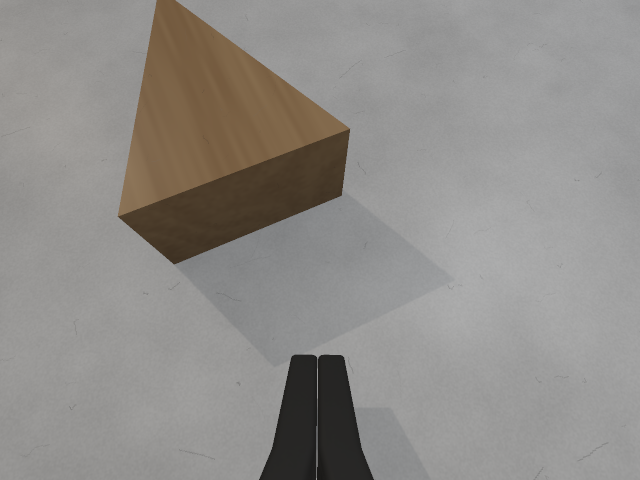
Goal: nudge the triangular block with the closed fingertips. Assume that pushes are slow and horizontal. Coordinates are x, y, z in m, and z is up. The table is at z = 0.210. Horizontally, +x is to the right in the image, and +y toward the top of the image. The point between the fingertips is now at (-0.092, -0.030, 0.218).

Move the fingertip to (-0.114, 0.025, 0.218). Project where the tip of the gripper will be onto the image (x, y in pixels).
(250, 195)

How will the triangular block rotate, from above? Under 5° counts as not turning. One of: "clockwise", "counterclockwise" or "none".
none
